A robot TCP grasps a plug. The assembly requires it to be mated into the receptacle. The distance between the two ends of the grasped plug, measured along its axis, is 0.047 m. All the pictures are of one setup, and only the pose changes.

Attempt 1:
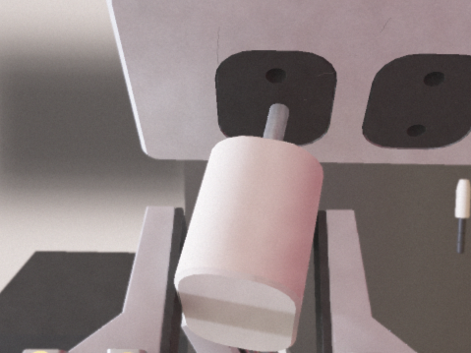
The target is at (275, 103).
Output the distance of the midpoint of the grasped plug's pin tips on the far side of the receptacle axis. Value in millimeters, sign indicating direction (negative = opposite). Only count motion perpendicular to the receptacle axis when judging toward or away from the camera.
2
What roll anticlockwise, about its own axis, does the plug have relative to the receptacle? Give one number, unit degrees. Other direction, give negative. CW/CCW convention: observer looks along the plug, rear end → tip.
0.0
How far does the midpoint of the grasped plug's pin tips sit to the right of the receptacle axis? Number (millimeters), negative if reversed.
1
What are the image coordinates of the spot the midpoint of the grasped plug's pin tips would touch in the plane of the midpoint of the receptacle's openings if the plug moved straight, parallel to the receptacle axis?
(278, 109)
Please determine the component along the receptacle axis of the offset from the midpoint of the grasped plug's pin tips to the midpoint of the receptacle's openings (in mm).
8 mm

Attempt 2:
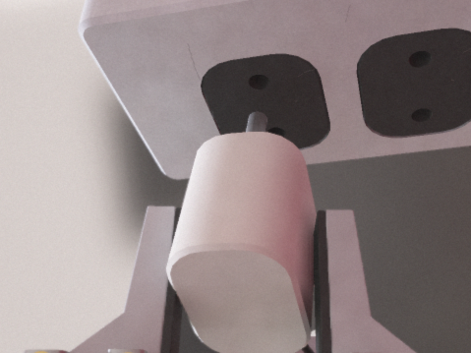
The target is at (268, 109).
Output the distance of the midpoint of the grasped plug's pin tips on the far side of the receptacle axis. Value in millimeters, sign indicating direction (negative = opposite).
6
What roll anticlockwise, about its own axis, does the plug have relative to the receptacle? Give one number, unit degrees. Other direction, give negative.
-0.7
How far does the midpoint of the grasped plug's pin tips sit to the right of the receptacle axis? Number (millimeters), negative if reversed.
0
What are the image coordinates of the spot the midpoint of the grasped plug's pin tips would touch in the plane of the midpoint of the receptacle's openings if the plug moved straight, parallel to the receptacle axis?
(266, 125)
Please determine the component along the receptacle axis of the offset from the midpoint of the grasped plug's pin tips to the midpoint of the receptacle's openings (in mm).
7 mm

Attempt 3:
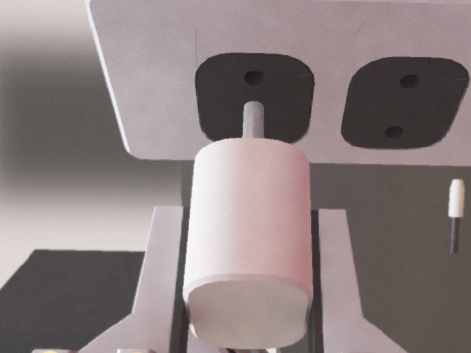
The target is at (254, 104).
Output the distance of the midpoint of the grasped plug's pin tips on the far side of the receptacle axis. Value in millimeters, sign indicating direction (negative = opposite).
0
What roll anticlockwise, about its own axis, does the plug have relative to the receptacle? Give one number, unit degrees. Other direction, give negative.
0.0
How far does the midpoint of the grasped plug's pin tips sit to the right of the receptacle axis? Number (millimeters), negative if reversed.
0
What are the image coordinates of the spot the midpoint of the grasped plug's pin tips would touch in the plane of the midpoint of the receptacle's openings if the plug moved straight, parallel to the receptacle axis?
(254, 104)
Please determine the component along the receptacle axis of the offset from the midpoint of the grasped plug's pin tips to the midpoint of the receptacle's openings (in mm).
9 mm

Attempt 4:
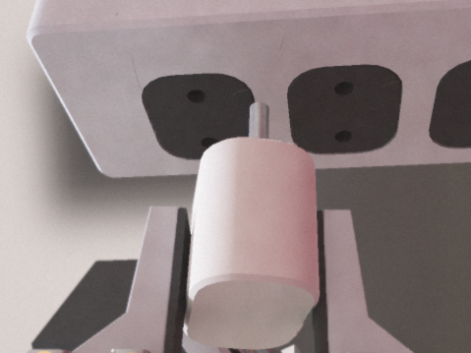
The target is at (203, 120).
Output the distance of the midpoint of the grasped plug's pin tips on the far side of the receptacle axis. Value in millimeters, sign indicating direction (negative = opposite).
-11
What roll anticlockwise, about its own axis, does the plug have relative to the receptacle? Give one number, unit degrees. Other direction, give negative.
-15.9
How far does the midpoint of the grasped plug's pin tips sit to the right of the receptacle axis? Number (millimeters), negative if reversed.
12
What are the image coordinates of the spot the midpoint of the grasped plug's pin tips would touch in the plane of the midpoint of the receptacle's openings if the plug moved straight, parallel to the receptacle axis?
(253, 96)
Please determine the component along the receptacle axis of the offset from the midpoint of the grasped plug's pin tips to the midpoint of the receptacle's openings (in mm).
11 mm

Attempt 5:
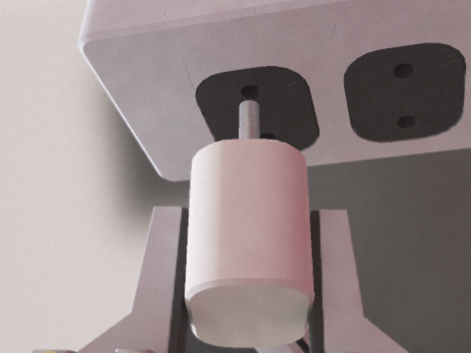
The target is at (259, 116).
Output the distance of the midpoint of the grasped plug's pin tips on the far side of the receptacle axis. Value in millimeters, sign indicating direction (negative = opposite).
-7
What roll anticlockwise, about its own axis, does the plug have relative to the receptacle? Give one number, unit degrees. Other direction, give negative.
-13.4
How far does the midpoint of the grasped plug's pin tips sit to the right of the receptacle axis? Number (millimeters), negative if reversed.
-2
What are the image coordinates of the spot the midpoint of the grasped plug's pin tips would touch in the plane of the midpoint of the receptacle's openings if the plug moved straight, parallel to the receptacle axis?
(250, 99)
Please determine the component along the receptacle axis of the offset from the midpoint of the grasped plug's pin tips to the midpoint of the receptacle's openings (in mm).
10 mm
